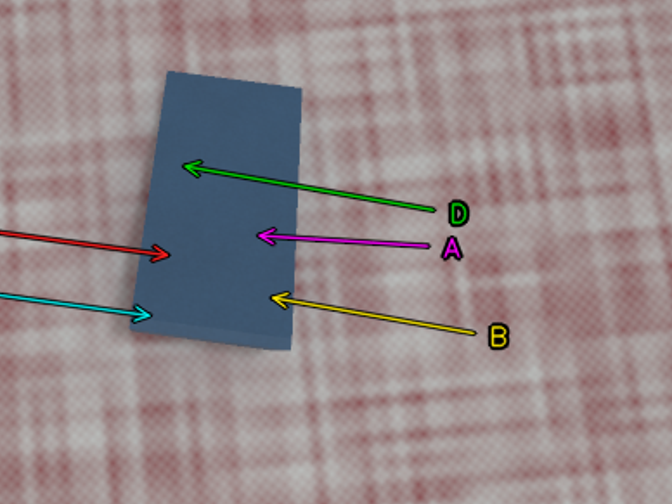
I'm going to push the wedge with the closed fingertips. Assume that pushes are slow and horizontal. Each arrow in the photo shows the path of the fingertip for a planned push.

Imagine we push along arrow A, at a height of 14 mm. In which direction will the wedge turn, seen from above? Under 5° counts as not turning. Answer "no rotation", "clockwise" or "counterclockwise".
no rotation
